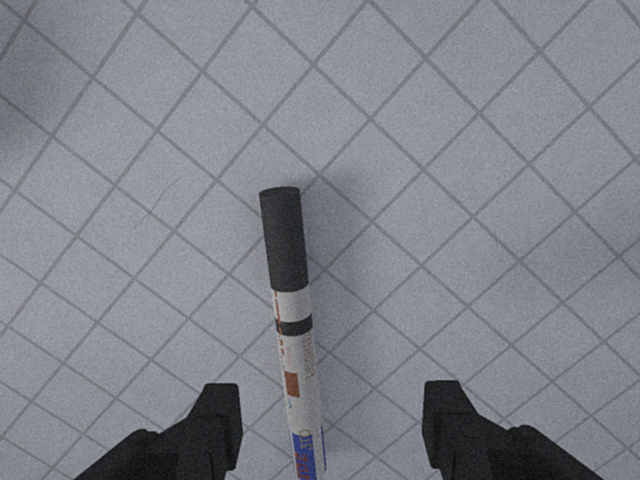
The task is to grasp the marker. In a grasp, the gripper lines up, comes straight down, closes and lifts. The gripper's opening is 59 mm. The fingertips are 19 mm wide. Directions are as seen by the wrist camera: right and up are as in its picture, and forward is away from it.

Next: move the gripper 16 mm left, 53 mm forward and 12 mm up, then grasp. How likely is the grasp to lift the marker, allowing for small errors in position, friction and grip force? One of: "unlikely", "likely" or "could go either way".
could go either way

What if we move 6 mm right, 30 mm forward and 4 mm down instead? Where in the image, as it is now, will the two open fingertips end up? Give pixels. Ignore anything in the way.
(269, 392) and (421, 390)

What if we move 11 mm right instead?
(275, 410) and (457, 407)
